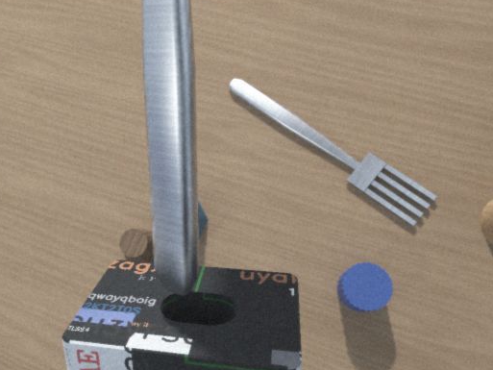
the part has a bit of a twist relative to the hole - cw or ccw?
cw
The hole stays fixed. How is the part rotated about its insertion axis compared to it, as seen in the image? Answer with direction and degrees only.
clockwise 23.8 degrees
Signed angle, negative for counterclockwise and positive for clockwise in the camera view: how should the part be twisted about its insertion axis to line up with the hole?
-23.8°
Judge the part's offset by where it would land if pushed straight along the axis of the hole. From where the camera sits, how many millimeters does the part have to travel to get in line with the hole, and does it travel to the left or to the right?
4.2 mm, to the right
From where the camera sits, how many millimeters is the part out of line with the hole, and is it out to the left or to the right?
4.2 mm, to the left
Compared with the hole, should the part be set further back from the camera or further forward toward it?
Further back
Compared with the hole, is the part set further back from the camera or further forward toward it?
Further forward
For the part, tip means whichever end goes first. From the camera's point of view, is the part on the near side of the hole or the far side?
The near side.
